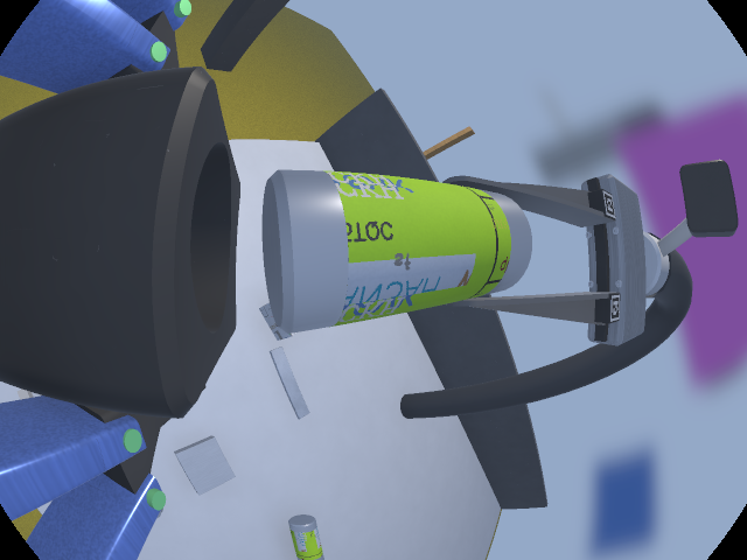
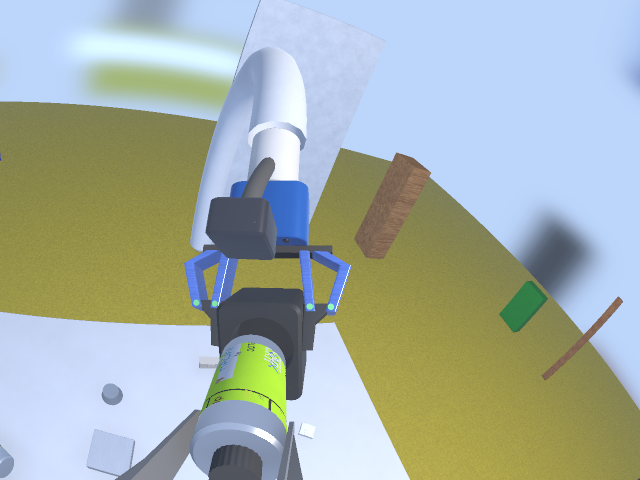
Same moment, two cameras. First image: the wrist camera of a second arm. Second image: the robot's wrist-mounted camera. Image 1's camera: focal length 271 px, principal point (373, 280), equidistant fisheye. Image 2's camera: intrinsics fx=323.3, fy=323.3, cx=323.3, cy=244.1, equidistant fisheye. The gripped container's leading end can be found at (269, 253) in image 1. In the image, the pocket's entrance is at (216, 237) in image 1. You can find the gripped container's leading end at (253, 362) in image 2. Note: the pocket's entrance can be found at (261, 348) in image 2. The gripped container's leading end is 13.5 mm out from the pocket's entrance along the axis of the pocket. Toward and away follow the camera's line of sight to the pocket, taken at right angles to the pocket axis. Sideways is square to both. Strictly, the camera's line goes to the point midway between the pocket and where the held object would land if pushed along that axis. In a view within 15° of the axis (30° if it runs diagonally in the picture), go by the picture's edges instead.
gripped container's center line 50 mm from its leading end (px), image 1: (422, 244)
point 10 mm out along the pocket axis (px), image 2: (258, 354)
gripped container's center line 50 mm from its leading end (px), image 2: (245, 407)
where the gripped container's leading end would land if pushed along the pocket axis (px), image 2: (257, 354)
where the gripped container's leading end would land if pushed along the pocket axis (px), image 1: (219, 252)

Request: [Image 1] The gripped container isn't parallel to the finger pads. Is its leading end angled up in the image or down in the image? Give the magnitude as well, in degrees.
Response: down, 6°

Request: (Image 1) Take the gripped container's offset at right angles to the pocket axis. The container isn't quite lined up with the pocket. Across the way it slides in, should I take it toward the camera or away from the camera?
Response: toward

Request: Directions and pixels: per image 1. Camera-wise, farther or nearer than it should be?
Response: Farther

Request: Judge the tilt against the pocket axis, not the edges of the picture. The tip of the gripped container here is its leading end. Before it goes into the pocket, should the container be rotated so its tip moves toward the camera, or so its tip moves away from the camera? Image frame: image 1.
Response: It should be rotated so its tip moves away from the camera.

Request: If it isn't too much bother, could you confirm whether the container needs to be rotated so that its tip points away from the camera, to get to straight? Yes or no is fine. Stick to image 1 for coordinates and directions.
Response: Yes
